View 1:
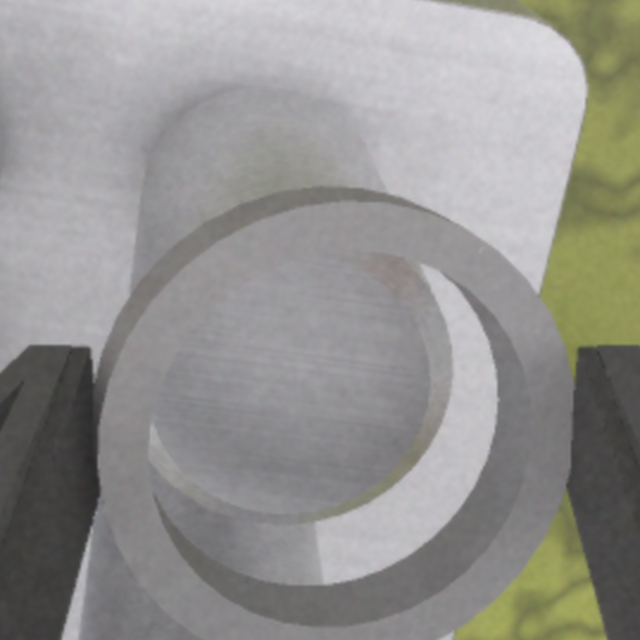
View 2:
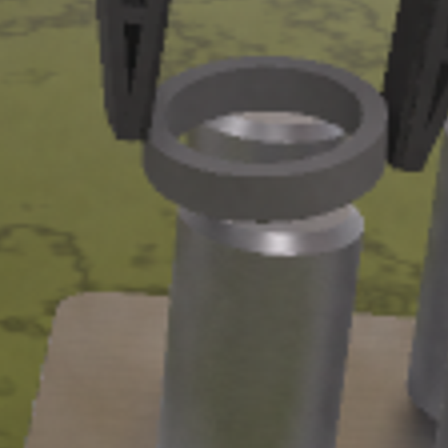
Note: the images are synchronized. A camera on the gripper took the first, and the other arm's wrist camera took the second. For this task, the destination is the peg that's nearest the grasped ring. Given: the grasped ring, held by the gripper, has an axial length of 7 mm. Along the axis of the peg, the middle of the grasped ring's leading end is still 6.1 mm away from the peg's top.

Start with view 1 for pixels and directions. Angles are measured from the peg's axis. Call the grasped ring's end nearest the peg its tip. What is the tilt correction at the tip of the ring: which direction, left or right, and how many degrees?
Right, 9°

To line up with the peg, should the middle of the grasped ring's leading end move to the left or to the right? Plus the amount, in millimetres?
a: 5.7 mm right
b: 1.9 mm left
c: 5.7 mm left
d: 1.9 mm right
b

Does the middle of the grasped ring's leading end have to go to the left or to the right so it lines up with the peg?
left

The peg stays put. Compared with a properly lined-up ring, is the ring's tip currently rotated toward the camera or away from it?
The tip is rotated 6° away from the camera.
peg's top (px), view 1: (290, 388)
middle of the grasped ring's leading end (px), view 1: (322, 414)
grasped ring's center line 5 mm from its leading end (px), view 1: (339, 436)
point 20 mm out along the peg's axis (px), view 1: (311, 524)
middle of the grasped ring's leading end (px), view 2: (264, 159)
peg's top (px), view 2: (272, 200)
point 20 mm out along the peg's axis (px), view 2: (288, 54)
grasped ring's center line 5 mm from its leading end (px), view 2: (264, 124)
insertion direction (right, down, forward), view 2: [-0.11, 0.91, 0.40]
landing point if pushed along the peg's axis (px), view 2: (260, 202)
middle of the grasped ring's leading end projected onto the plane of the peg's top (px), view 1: (315, 378)
